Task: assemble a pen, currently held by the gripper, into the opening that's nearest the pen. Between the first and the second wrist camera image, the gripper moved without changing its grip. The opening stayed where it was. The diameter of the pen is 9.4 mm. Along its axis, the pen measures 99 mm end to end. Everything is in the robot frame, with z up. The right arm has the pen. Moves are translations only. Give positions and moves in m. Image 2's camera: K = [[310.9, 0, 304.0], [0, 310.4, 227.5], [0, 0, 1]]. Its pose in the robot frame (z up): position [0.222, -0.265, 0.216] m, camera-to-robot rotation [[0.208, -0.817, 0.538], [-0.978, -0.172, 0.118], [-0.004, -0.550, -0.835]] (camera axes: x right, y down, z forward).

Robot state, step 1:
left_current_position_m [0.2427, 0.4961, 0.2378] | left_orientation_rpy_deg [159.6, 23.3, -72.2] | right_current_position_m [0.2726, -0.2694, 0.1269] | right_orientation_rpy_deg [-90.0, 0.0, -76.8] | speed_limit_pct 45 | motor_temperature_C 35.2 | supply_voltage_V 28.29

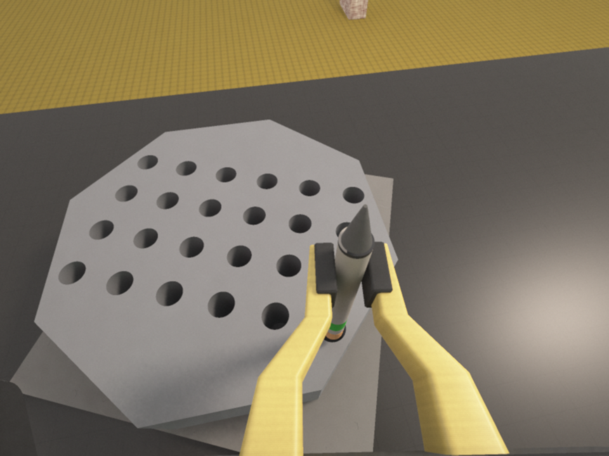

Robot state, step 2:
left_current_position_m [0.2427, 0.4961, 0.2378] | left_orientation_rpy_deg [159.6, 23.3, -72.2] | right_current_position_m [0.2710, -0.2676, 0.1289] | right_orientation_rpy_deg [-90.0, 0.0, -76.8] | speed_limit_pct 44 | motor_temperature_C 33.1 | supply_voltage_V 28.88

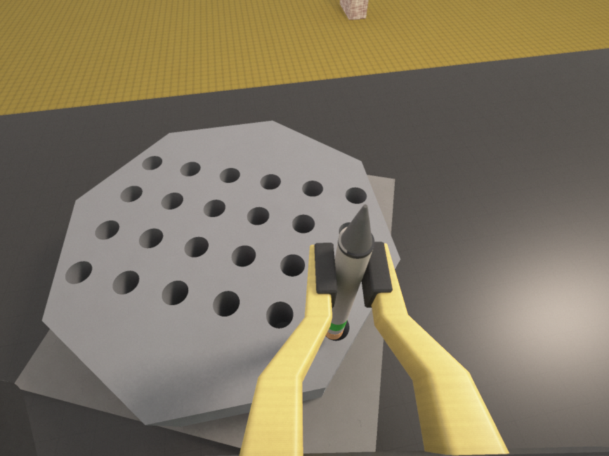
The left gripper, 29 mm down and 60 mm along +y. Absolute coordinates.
[0.2427, 0.5561, 0.2088]
